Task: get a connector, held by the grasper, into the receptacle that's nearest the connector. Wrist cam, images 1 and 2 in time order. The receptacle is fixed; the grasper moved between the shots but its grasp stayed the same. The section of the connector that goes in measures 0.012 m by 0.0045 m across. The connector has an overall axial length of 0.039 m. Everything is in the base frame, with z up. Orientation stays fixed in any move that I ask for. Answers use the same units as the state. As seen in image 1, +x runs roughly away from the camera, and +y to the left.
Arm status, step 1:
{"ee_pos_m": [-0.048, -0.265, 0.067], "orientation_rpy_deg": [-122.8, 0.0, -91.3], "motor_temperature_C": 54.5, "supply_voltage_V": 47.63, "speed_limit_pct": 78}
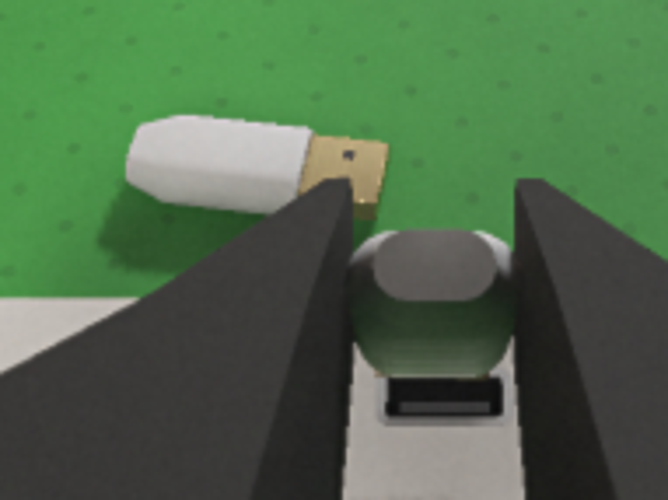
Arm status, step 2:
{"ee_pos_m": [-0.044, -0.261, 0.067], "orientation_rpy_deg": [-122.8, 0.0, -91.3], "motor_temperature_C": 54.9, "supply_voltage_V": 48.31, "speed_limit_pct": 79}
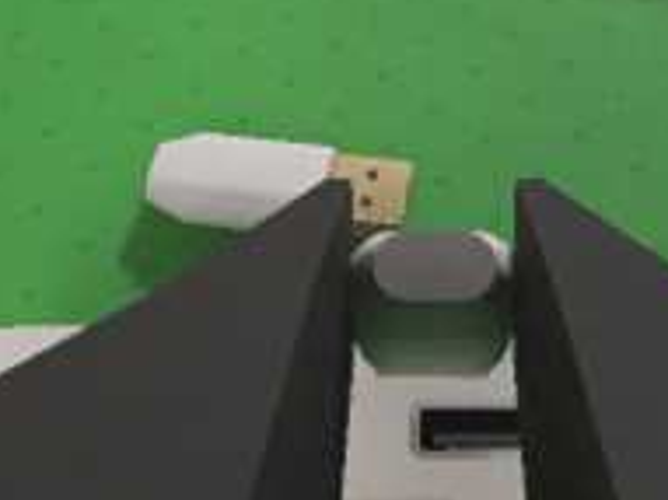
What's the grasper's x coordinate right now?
-0.044 m
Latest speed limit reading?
79%
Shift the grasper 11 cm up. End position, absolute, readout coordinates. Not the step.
[-0.044, -0.261, 0.177]
